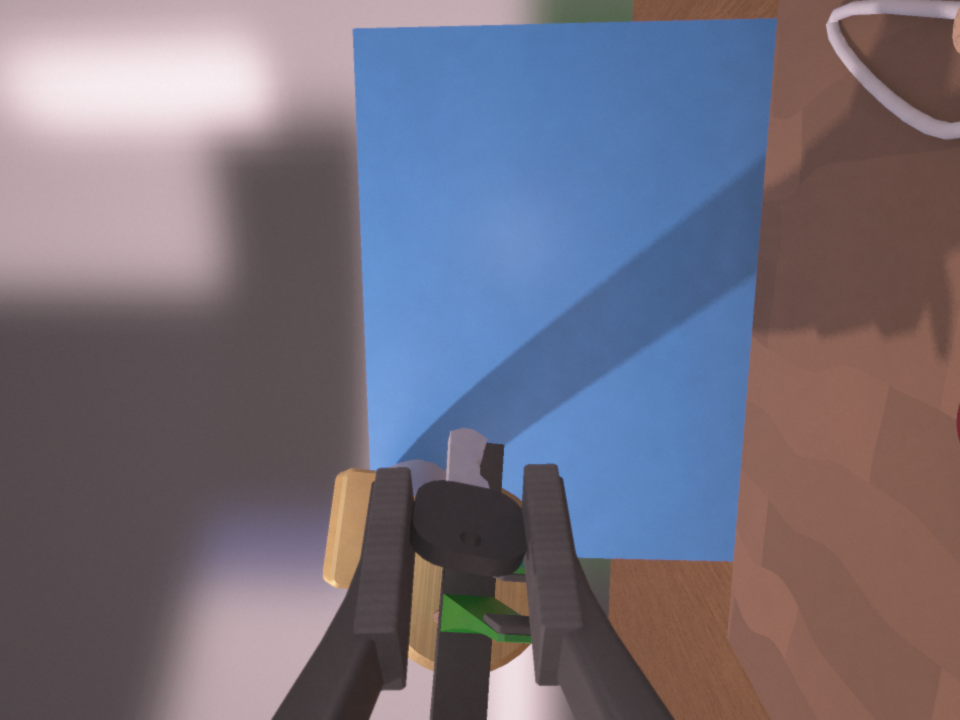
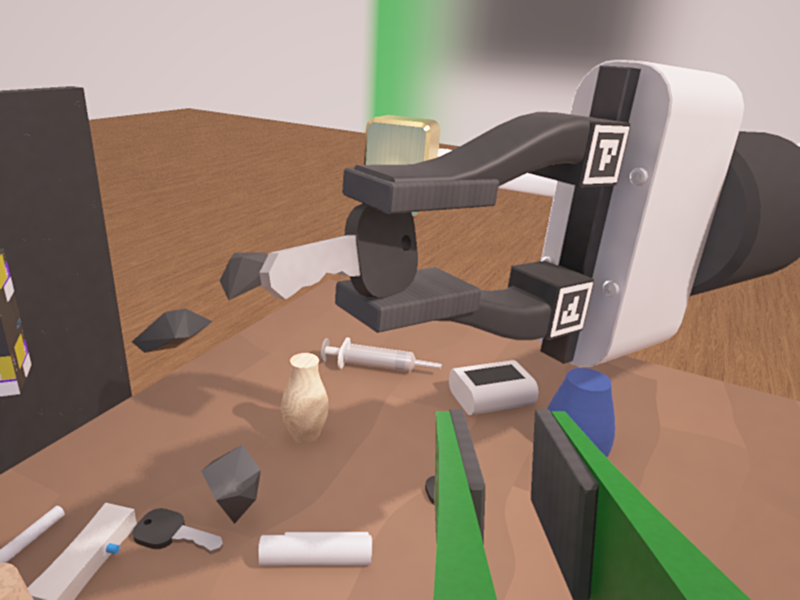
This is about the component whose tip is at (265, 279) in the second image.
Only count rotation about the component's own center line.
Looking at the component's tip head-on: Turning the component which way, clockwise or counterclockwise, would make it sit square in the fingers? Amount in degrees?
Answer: clockwise, 15 degrees
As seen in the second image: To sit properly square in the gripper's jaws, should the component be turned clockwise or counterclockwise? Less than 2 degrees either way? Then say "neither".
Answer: clockwise
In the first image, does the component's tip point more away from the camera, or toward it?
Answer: away
